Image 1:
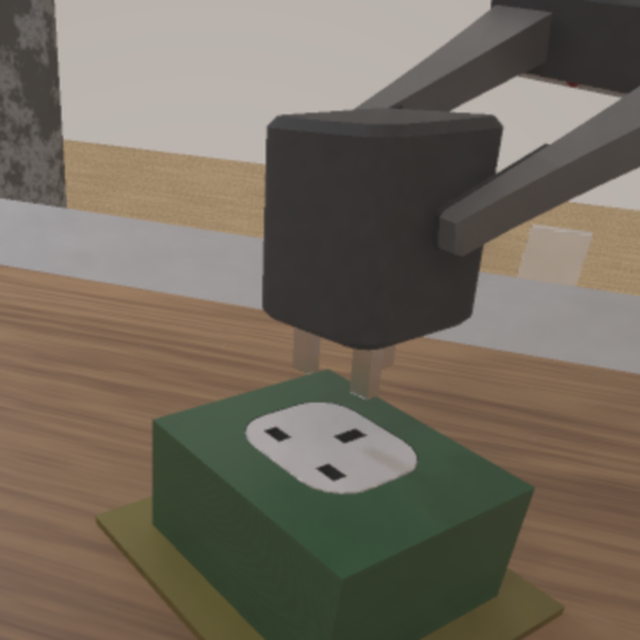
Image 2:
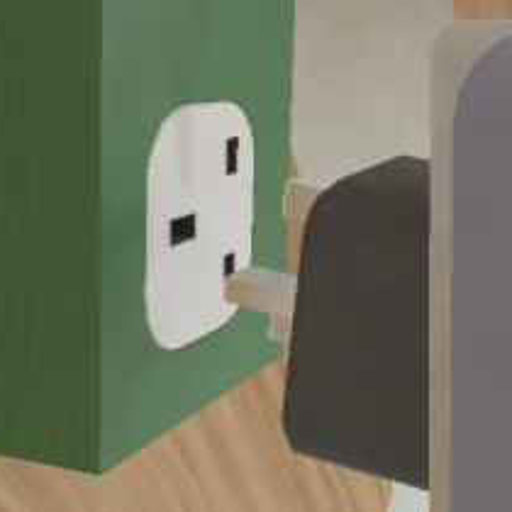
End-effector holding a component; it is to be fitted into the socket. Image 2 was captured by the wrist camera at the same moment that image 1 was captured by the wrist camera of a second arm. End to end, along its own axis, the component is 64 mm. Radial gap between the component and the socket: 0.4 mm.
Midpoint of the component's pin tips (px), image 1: [358, 373]
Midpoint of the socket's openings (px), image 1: [329, 443]
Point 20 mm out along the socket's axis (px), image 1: [340, 376]
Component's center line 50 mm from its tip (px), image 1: [377, 177]
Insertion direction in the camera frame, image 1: [-0.04, 0.83, 0.56]
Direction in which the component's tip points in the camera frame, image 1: [0.01, 0.87, 0.49]
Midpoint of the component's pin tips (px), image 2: [256, 271]
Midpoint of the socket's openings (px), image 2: [205, 222]
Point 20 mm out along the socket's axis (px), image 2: [307, 234]
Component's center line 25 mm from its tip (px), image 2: [398, 305]
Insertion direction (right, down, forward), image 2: [-0.95, -0.10, 0.30]
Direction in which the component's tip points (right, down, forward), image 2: [-0.94, -0.19, 0.28]
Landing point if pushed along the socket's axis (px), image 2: [170, 259]
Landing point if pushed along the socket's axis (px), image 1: [349, 425]

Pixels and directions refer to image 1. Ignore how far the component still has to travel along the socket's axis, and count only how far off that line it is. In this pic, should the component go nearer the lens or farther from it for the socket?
Nearer

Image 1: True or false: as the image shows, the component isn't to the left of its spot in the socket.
True

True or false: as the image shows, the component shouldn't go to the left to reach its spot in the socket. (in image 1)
False

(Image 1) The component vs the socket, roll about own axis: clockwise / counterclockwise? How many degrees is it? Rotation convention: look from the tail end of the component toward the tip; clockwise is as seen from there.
Counterclockwise, 1°

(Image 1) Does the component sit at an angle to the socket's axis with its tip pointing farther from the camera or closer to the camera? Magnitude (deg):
Closer, 4°

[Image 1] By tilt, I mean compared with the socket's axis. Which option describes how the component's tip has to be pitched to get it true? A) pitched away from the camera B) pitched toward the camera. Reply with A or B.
A

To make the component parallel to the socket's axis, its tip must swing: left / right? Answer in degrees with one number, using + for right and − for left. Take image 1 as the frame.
-4

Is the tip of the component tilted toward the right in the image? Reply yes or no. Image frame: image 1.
yes

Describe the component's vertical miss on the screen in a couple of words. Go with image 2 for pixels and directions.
Too far down

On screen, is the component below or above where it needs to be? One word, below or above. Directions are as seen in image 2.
below
